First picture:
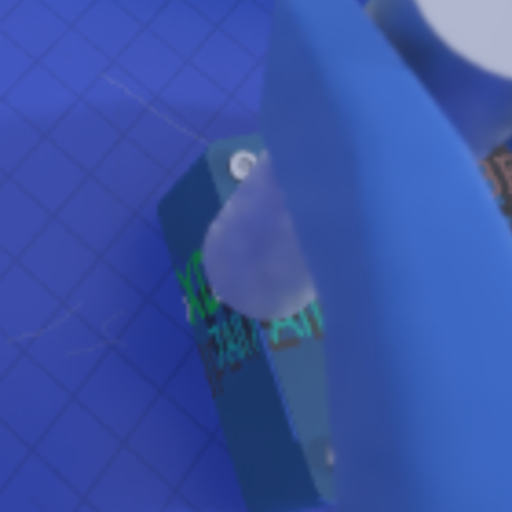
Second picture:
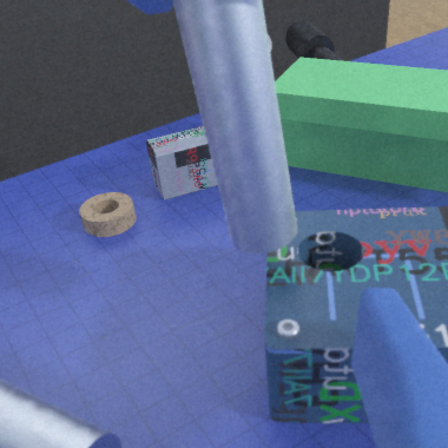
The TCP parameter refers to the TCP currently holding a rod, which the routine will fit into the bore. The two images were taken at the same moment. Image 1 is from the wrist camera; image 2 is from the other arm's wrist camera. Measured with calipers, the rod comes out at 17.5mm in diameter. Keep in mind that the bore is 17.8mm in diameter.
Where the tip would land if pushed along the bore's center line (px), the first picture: (242, 274)
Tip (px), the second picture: (264, 233)
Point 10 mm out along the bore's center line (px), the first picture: (364, 220)
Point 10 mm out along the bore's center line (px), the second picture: (331, 220)
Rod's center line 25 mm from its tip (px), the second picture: (246, 146)

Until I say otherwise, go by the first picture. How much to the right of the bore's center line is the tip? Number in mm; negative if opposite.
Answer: -16.5

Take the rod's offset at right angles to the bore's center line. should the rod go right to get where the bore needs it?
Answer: yes
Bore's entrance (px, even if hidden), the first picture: (336, 239)
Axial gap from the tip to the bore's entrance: 8.0 mm
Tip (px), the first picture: (261, 260)

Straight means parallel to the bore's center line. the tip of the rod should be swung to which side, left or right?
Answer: left
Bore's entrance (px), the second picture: (330, 250)

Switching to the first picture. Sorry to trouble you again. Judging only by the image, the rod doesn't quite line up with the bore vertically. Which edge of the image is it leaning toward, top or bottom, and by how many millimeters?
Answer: Bottom, 6.2 mm
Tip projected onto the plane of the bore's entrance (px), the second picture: (265, 257)

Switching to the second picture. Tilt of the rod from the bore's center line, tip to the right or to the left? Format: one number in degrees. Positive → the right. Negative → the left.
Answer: 7

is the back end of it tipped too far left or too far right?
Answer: left
